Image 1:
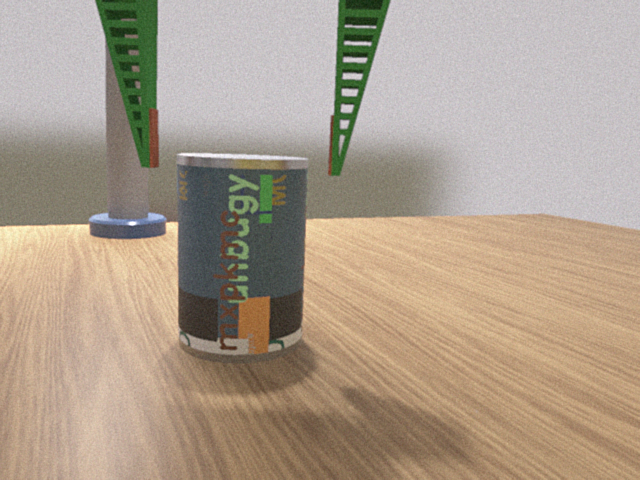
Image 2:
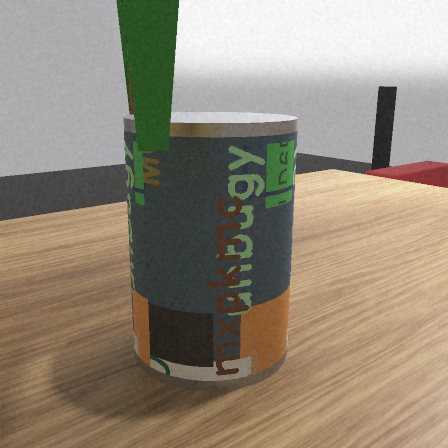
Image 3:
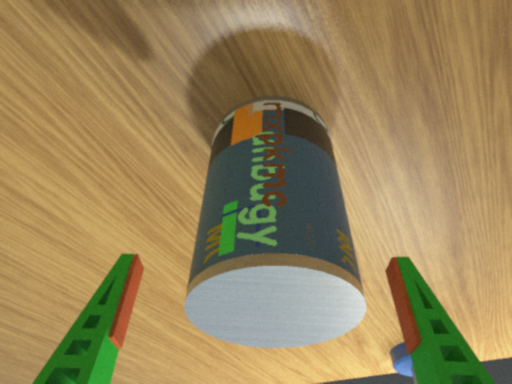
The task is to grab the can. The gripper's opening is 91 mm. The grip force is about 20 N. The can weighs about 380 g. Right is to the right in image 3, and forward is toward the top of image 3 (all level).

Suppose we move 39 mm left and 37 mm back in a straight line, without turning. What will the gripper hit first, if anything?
The can
